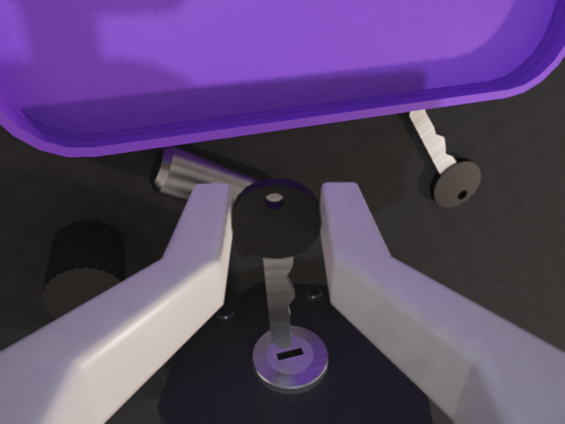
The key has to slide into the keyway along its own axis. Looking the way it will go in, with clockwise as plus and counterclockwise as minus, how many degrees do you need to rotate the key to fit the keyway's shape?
-16°
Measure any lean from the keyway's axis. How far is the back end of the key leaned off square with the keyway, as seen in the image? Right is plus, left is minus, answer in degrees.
-2°
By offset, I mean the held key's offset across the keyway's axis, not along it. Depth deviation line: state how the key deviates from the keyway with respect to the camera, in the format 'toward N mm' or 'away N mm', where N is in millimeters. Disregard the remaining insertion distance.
toward 2.2 mm
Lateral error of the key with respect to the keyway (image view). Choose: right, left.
Left
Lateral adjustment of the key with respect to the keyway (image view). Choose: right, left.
Right
